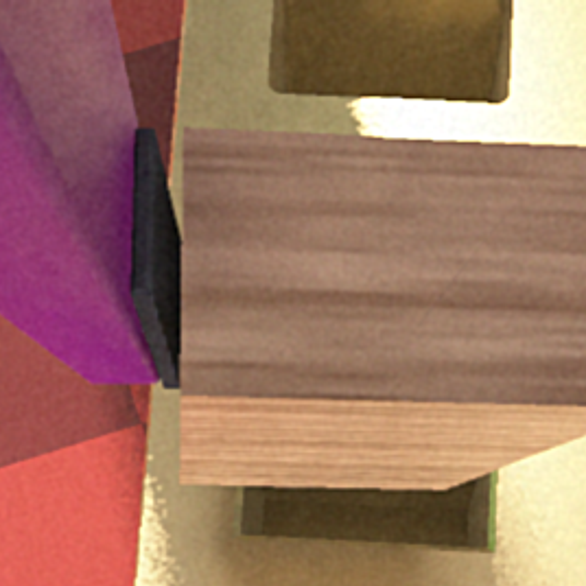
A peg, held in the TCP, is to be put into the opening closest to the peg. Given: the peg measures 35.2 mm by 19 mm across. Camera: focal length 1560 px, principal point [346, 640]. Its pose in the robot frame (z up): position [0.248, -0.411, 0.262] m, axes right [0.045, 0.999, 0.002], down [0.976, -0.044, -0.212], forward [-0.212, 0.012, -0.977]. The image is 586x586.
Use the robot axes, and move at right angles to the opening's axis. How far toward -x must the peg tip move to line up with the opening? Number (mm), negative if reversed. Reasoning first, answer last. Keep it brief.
Move to the right ≈ 7.4 mm, along [0.04, 1.00, 0.00]
Move further from the camera ≈ -2.0 mm, along [-1.00, 0.04, 0.00]
x: 7.4 × 0.04 + -2.0 × -1.0 = 2.3 mm
Answer: -2.3

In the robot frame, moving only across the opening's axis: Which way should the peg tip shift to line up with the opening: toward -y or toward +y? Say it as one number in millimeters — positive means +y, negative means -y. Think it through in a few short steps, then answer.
Move to the right ≈ 7.4 mm, along [0.04, 1.00, 0.00]
Move further from the camera ≈ -2.0 mm, along [-1.00, 0.04, 0.00]
y: 7.4 × 1.0 + -2.0 × 0.04 = 7.3 mm
Answer: 7.3

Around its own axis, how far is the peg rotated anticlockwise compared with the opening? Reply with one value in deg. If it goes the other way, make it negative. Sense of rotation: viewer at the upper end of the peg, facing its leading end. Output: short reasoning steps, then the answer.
Across its leading end, its midline runs from [180, 411] to [445, 418]
Matched to the opening, that would run from [180, 403] to [445, 425]
So it's rolled about 3° anticlockwise
Answer: 3

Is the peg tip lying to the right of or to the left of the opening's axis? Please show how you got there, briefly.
Leading end at [314, 414], opening at [367, 474]
Gap along the axis ≈ 19.1 mm
Pushed straight in, it lands at [316, 461]
Its miss has a component of 51.1 px to the left
Scale that way ≈ 6.93 px/mm
Offset = 51.1 / 6.93 = 7.4 mm
Answer: Left

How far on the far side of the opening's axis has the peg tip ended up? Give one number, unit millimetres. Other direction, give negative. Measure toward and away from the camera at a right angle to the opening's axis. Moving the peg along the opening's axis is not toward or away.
2.0

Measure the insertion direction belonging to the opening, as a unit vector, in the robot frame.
[0.00, 0.00, -1.00]

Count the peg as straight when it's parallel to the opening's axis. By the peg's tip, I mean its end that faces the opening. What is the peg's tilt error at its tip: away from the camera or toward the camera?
The tip is off by 14° away from the camera.

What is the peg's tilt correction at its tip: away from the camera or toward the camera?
The tip needs 14° toward the camera.

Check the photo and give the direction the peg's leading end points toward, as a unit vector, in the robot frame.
[-0.25, -0.09, -0.96]
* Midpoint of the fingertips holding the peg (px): [404, 317]
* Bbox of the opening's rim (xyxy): [239, 404, 493, 546]
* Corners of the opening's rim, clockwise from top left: [248, 404], [493, 417], [488, 546], [239, 532]
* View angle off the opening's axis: 18°
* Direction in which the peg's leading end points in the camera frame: [-0.11, -0.03, 0.99]
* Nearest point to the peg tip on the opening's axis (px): [369, 429]
